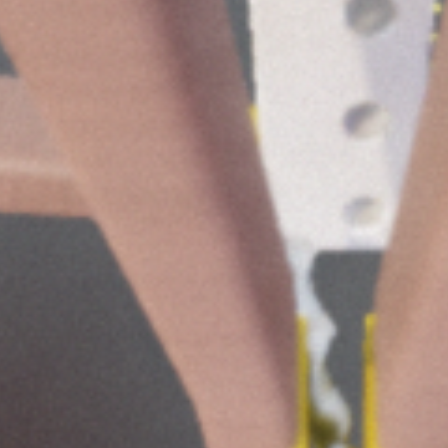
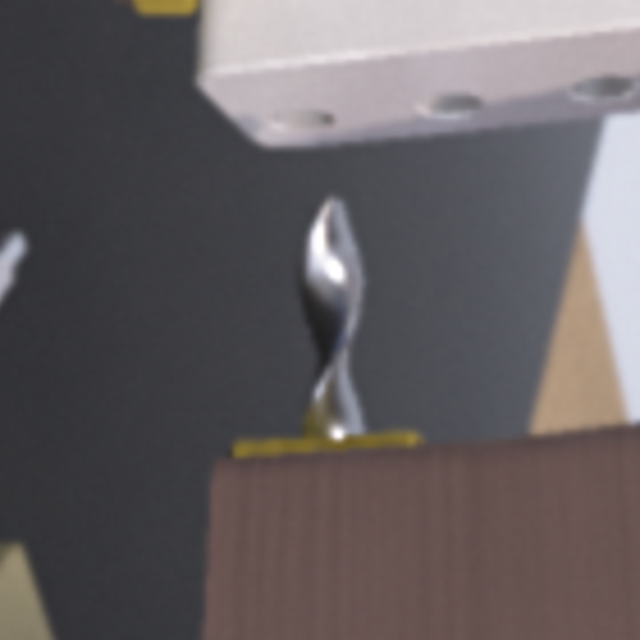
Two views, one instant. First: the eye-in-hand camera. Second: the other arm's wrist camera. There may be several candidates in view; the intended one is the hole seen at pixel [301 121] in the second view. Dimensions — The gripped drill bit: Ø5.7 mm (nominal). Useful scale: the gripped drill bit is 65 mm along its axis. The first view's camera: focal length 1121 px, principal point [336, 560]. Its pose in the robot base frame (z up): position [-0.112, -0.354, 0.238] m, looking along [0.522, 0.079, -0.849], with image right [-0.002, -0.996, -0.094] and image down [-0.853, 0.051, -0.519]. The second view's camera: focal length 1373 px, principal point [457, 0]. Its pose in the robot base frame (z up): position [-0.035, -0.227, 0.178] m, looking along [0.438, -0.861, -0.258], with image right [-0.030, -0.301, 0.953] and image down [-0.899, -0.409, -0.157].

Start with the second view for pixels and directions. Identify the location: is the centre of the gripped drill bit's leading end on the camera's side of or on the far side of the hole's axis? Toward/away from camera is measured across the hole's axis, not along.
camera's side
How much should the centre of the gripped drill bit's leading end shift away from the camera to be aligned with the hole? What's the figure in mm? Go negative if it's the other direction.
11.2
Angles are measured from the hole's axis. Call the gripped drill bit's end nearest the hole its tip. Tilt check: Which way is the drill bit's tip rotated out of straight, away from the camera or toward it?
The tip is rotated 9° toward the camera.
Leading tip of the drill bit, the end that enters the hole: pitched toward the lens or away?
Toward the lens
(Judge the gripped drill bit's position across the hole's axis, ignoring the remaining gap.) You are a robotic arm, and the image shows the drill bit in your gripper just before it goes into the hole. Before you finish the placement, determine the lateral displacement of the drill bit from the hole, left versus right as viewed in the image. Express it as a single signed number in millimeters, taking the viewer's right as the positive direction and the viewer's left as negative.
+2.9 mm
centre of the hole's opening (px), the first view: [364, 214]
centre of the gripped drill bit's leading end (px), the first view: [294, 242]
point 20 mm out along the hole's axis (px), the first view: [366, 316]
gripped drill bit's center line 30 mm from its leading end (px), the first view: [329, 418]
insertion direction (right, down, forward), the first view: [0.00, -0.86, 0.52]
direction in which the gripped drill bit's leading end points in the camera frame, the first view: [-0.16, -0.85, 0.50]
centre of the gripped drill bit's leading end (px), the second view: [329, 204]
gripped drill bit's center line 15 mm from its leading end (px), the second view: [332, 375]
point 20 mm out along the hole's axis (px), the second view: [296, 317]
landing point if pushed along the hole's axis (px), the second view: [331, 79]
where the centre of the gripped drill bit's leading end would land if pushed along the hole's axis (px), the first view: [296, 180]
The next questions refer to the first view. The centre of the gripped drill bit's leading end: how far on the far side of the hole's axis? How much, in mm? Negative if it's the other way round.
-6.1
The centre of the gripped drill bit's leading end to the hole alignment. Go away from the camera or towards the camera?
away
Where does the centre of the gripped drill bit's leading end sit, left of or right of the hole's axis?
left
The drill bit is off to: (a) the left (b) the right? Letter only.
a
